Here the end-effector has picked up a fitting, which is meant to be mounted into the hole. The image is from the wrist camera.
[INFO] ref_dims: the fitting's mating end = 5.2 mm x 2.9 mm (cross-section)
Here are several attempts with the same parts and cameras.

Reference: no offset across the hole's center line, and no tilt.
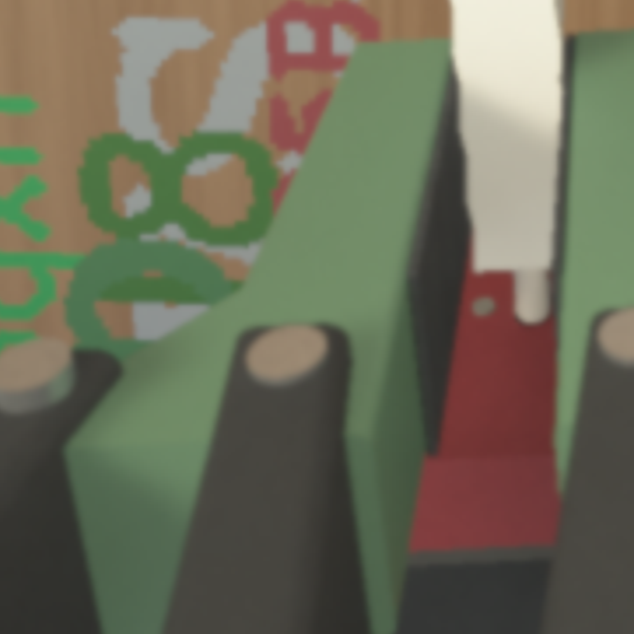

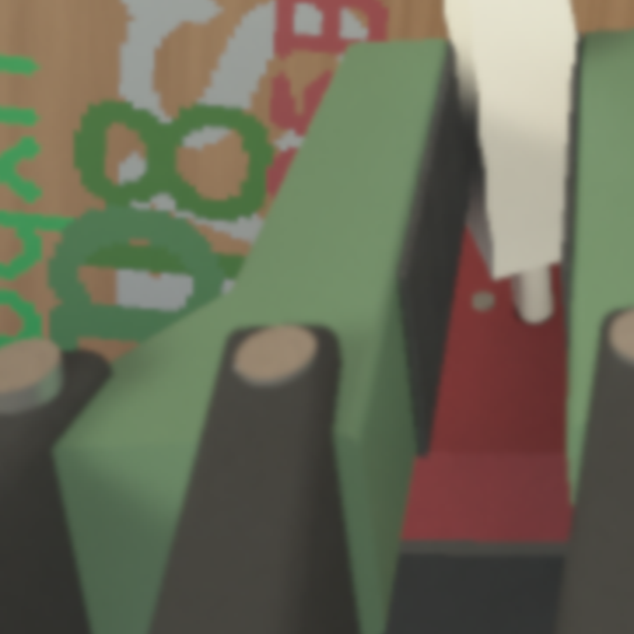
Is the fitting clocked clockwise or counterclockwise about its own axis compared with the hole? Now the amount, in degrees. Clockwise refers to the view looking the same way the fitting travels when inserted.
20.4° counterclockwise
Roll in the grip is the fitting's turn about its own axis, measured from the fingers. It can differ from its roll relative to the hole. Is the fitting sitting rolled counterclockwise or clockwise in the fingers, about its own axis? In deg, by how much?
20.4° counterclockwise
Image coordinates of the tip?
(532, 304)
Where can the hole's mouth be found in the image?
(533, 303)
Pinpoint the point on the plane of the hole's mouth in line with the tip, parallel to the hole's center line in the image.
(532, 312)

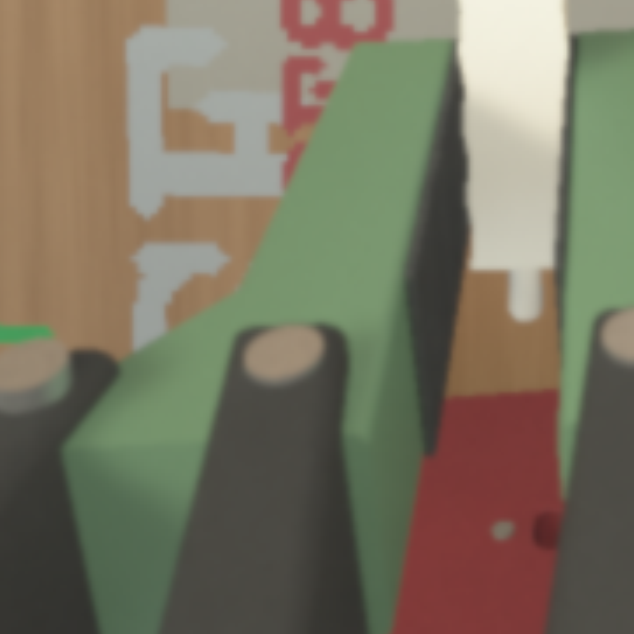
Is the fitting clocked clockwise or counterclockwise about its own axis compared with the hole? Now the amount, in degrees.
0.0°
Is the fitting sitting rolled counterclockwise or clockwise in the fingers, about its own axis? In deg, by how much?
2.0° counterclockwise
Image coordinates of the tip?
(526, 303)
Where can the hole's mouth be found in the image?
(552, 528)
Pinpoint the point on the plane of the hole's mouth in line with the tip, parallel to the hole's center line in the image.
(542, 519)

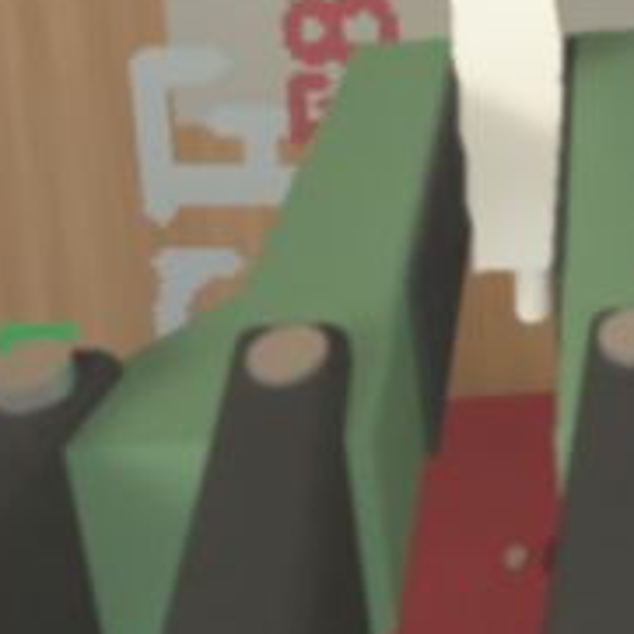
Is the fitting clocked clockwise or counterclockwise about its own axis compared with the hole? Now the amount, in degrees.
0.0°
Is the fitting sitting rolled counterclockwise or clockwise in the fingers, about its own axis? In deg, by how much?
0.0°
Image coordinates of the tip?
(534, 304)
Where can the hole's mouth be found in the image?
(564, 555)
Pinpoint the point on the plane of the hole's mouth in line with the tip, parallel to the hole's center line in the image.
(560, 529)

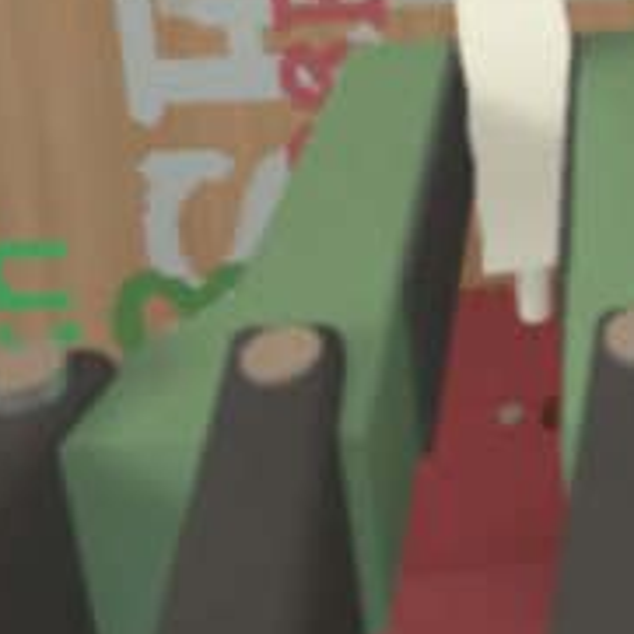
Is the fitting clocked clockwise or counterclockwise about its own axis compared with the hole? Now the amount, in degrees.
8.4° counterclockwise
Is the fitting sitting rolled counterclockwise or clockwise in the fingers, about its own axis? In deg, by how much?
8.4° counterclockwise
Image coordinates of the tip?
(534, 304)
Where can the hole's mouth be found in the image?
(560, 410)
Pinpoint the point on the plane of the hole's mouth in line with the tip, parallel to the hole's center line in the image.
(549, 393)

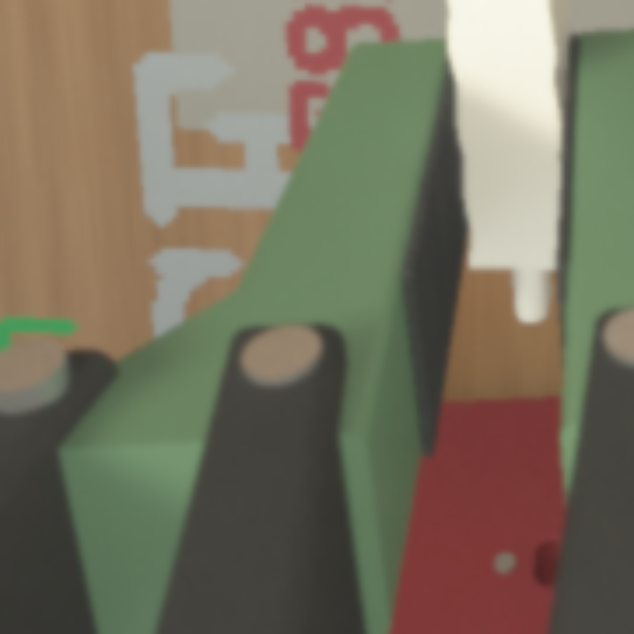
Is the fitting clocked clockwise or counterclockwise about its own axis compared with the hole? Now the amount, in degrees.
6.2° clockwise
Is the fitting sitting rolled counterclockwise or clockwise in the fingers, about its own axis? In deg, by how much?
6.2° clockwise
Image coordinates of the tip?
(534, 304)
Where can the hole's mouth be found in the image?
(552, 561)
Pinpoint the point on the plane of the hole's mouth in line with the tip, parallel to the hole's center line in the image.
(555, 552)

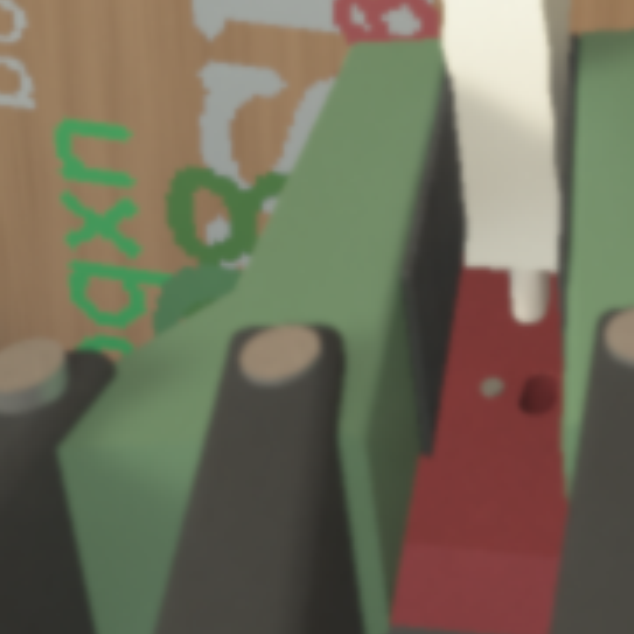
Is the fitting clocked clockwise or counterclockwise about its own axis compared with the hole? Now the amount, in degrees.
0.0°
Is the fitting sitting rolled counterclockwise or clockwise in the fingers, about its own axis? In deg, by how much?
9.9° clockwise
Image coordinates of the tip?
(532, 304)
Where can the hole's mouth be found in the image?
(540, 392)
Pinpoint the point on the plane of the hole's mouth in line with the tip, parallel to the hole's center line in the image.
(540, 392)

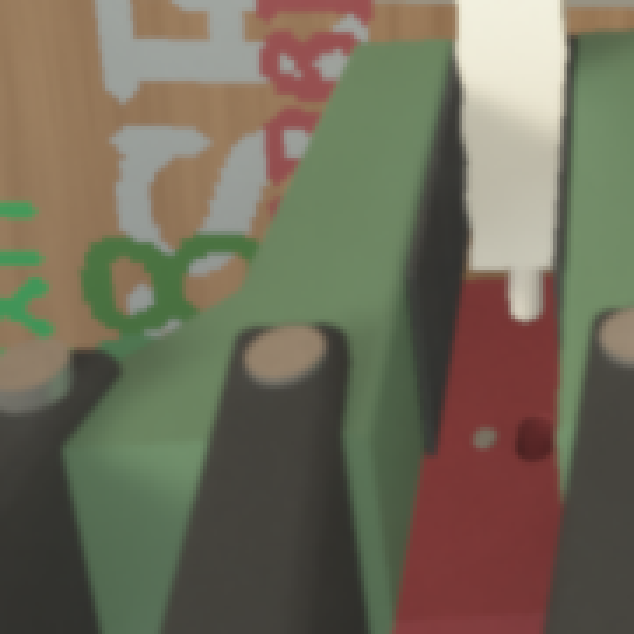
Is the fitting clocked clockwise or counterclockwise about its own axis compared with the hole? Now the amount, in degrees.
0.0°
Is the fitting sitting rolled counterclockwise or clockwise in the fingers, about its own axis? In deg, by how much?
0.0°
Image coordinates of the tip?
(527, 301)
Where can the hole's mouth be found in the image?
(535, 437)
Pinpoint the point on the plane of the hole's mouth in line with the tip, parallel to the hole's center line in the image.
(538, 401)
